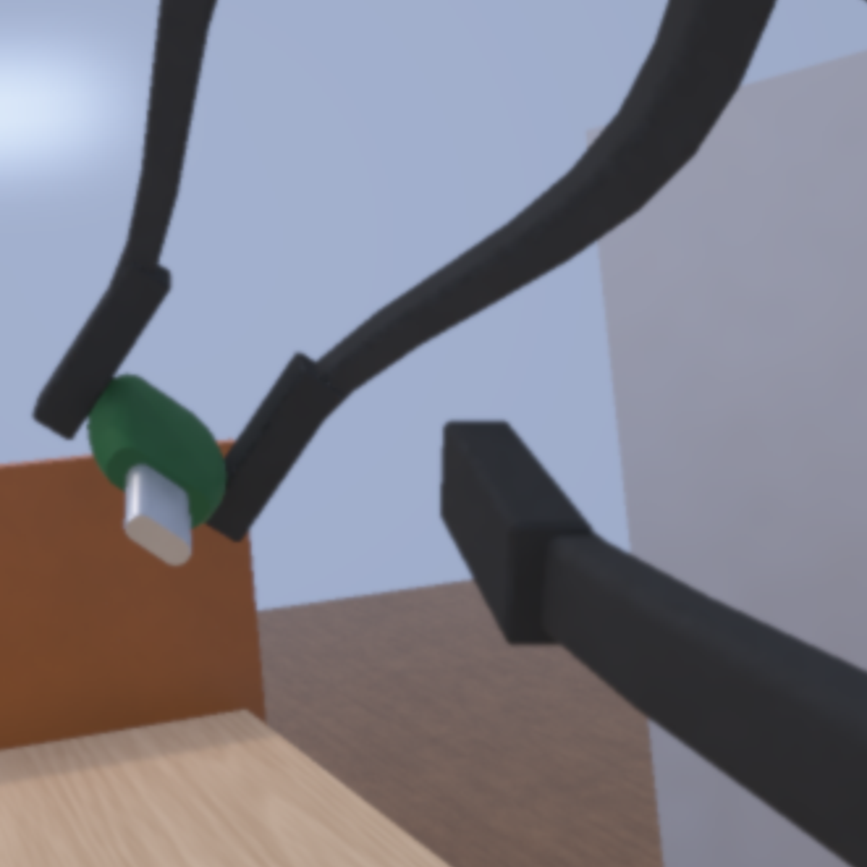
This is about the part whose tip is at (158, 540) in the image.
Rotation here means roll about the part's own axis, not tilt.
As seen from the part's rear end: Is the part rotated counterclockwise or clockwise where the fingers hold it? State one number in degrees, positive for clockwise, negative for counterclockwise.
-3

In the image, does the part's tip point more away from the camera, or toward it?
toward

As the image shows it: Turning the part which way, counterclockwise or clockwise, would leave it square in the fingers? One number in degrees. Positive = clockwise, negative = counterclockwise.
-3

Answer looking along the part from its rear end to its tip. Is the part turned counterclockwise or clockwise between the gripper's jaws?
counterclockwise
